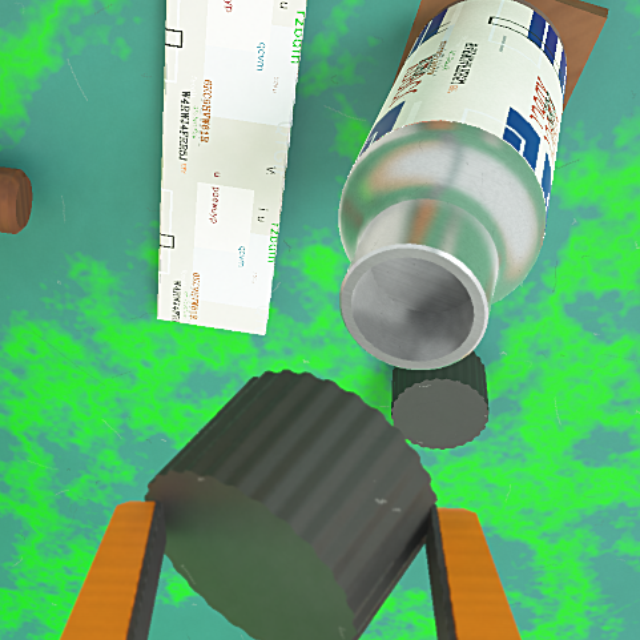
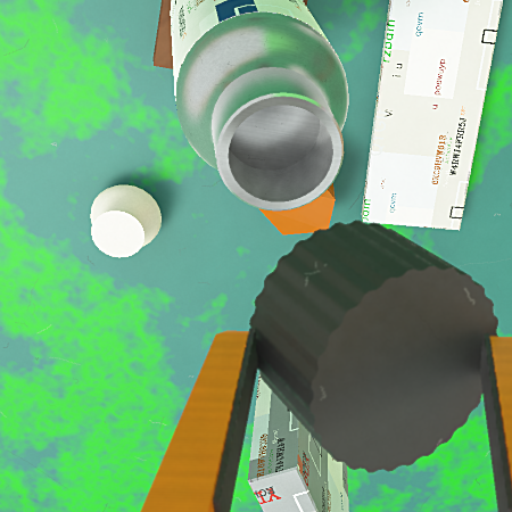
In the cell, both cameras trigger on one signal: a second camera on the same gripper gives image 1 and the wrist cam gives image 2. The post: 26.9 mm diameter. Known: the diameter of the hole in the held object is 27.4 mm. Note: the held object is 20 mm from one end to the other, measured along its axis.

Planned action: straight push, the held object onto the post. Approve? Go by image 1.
Not yet. Swing the held object's tail end 17.0° right and 10.2° toward the camera, pivoting on its leading end. Shift the held object 4.2 mm right and 6.2 mm away from the camera. Then slide it straight on.
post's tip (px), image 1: [411, 311]
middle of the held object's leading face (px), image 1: [331, 464]
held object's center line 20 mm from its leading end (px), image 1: [245, 568]
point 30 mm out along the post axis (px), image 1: [378, 416]
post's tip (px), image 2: [281, 155]
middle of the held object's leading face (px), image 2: [340, 314]
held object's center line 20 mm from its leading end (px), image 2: [410, 371]
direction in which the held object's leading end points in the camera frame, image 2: [-0.50, -0.31, 0.81]
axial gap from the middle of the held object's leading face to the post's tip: 49.6 mm
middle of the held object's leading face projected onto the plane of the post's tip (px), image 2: [296, 183]
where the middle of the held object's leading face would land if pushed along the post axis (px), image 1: [398, 276]
